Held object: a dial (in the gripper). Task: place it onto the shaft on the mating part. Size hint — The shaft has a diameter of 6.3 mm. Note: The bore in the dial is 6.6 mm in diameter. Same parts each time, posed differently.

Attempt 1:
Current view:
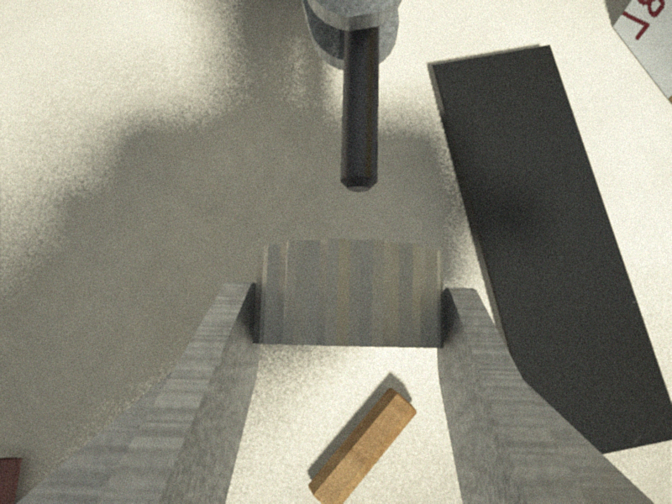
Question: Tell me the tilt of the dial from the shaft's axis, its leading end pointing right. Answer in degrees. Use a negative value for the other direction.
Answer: 0

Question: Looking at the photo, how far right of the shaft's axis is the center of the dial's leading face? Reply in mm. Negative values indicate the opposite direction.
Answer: -1.2
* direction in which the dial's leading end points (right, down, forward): [0.02, -0.99, 0.16]
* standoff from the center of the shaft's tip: 11.8 mm

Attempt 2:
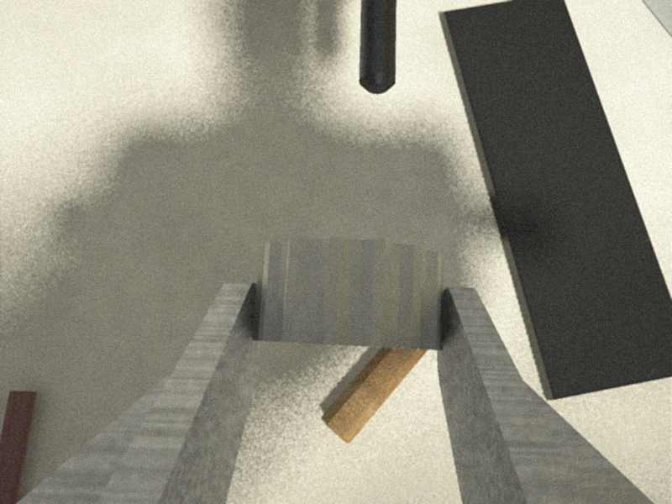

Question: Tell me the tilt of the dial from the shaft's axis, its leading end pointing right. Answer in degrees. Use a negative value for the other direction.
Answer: +1

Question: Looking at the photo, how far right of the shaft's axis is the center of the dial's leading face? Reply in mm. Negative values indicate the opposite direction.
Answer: -3.6
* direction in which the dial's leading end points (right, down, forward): [0.05, -0.98, 0.17]
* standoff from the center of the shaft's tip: 28.8 mm
